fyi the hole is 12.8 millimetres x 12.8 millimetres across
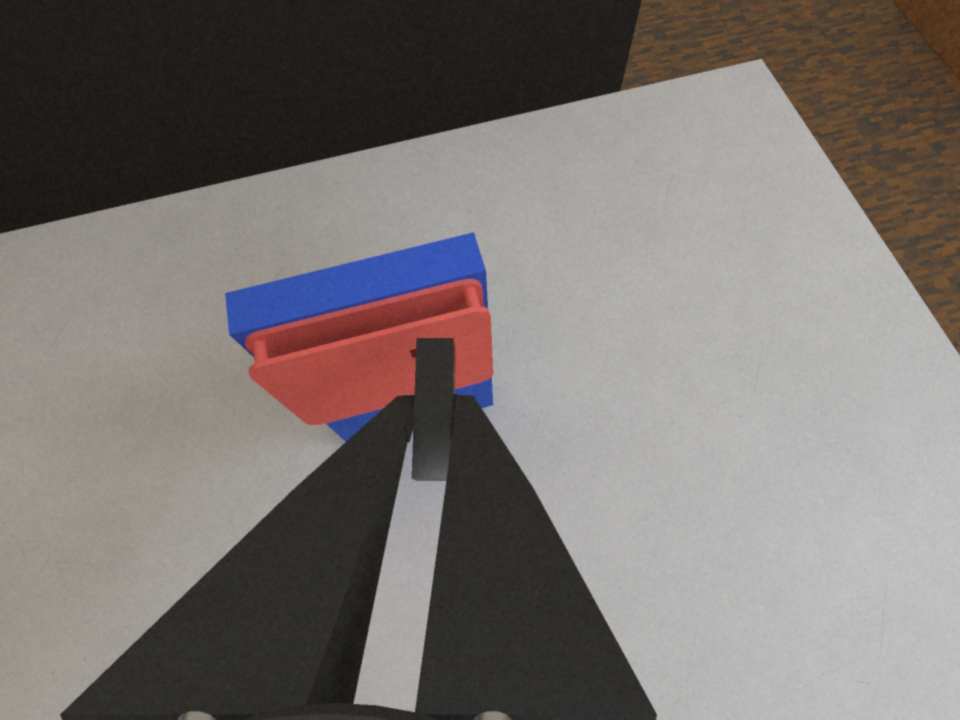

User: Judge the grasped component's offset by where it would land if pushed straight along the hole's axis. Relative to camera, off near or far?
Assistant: Near
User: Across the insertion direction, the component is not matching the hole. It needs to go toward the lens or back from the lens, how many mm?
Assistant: Back from the lens, 42.7 mm.
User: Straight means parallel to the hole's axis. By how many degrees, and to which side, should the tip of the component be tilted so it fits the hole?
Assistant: 15° to the left
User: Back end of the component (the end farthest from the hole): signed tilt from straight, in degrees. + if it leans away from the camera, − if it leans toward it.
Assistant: 8°
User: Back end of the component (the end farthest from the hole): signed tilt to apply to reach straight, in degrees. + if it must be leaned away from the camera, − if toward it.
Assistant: -8°
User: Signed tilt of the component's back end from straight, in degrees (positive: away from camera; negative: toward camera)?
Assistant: +8°
